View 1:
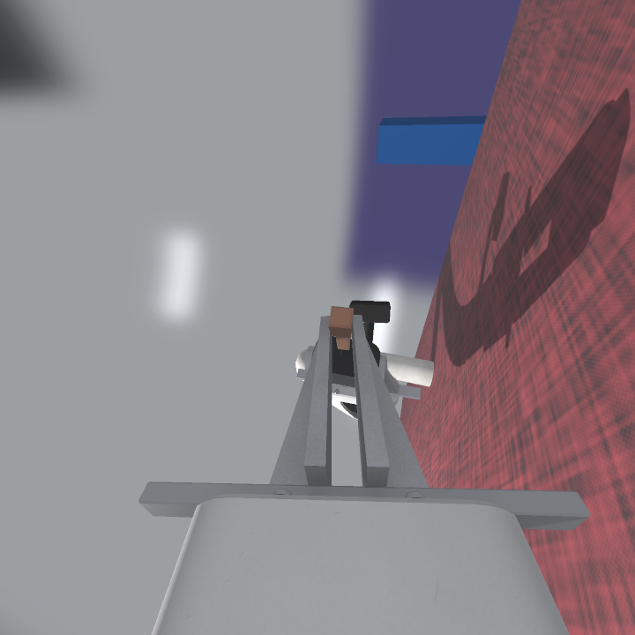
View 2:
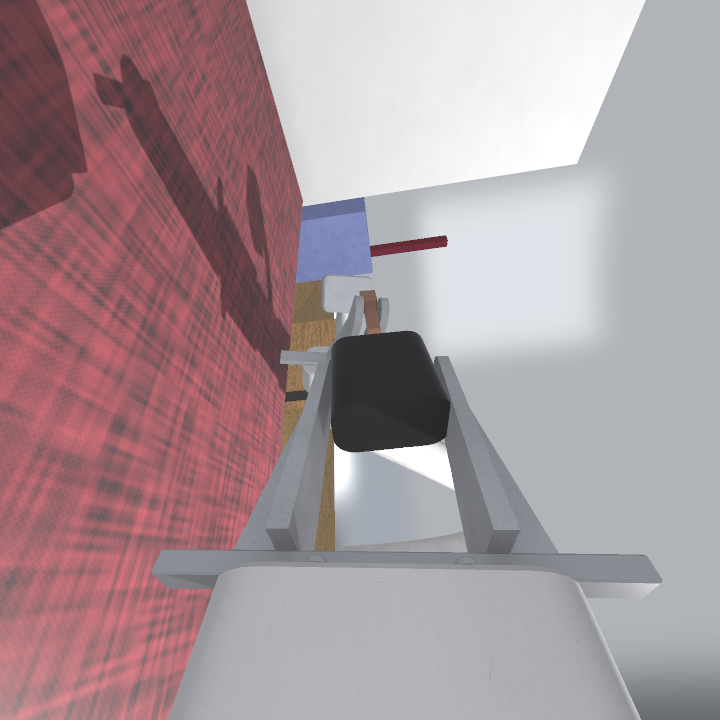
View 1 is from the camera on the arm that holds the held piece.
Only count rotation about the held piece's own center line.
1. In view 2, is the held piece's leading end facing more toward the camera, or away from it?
Toward
